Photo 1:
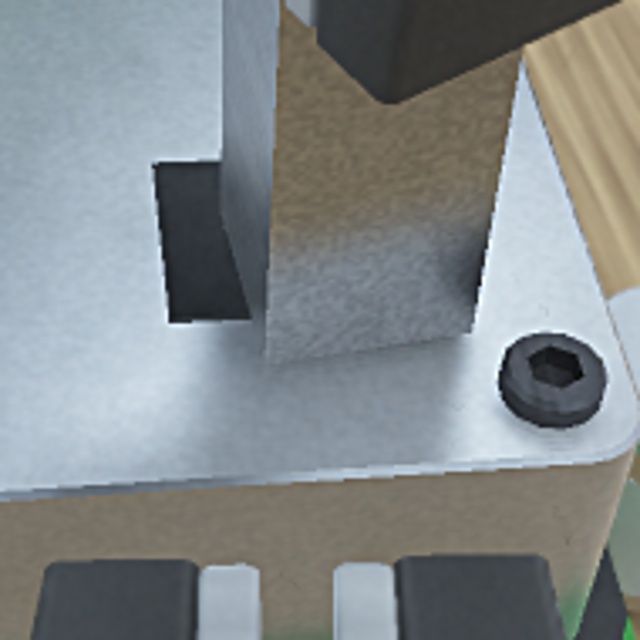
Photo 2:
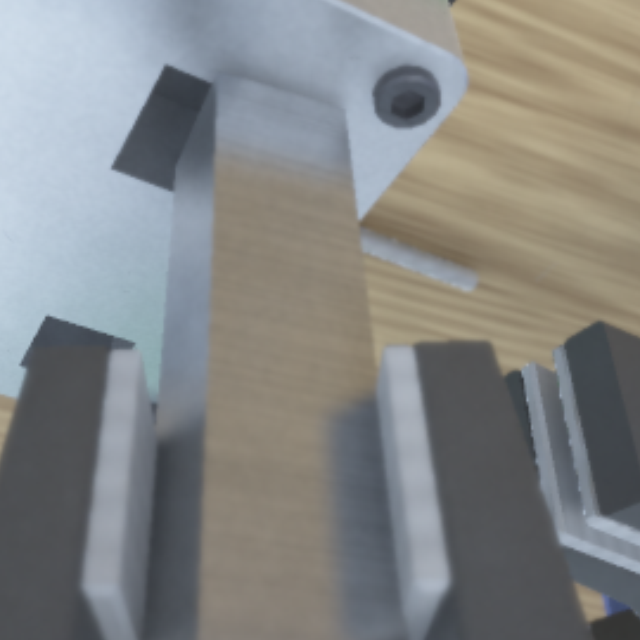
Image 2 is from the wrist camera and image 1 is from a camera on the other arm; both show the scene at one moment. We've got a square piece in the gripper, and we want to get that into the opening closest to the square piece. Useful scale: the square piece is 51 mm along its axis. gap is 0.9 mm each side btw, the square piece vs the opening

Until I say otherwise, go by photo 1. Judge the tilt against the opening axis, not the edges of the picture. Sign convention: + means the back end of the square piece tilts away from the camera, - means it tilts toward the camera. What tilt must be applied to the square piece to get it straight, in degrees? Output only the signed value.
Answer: +2
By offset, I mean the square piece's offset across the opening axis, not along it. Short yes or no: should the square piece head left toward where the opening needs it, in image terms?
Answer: Yes
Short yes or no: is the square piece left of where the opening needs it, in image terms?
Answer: No
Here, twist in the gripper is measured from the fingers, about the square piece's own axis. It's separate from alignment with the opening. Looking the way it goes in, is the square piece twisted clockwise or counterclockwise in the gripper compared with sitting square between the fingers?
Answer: It's twisted clockwise in the gripper.
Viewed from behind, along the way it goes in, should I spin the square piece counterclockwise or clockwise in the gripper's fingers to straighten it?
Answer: counterclockwise
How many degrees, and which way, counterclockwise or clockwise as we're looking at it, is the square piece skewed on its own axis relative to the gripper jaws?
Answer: 22 degrees clockwise
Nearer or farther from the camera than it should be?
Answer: nearer
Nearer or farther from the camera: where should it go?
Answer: farther
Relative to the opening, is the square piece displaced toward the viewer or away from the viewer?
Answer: Toward the viewer
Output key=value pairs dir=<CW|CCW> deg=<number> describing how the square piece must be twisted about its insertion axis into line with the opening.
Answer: dir=CW deg=6
